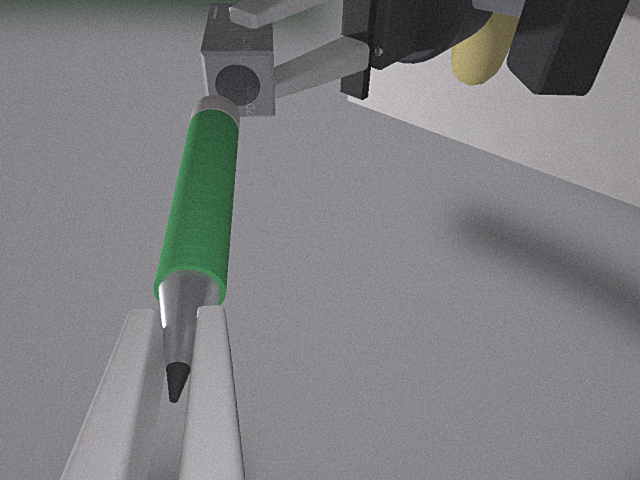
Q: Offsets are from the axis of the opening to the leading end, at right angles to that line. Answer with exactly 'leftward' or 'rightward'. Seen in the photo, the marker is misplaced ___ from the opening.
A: leftward

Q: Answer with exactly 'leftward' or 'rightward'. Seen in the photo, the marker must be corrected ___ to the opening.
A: rightward

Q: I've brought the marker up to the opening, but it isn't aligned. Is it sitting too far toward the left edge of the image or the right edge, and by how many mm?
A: The left edge, 6.0 mm

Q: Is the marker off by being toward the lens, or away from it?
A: Toward the lens, 0.9 mm.
